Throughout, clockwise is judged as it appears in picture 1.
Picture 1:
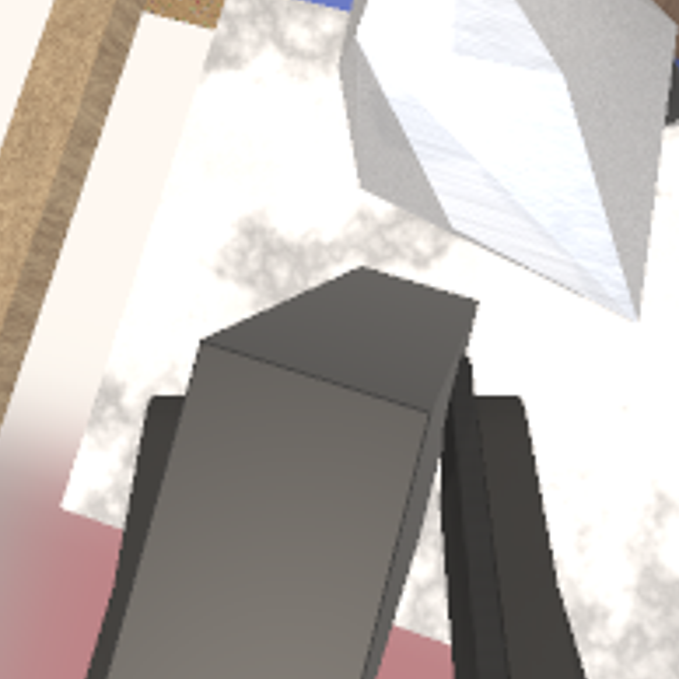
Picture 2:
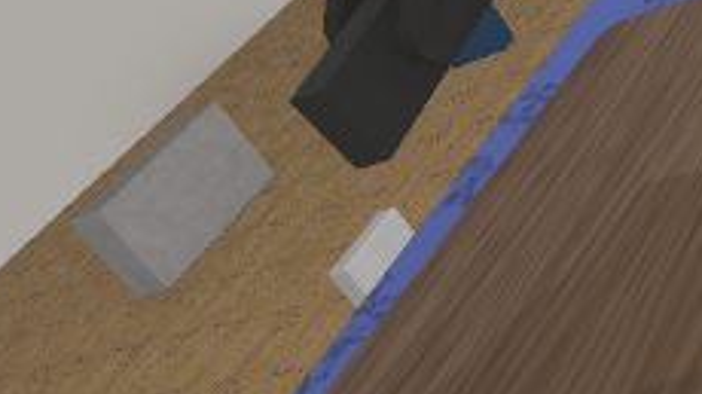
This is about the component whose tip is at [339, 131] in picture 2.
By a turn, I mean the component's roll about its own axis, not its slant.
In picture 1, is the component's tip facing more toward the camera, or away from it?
Away
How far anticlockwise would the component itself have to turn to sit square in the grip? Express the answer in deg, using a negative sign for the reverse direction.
16
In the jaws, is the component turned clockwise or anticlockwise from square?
Clockwise
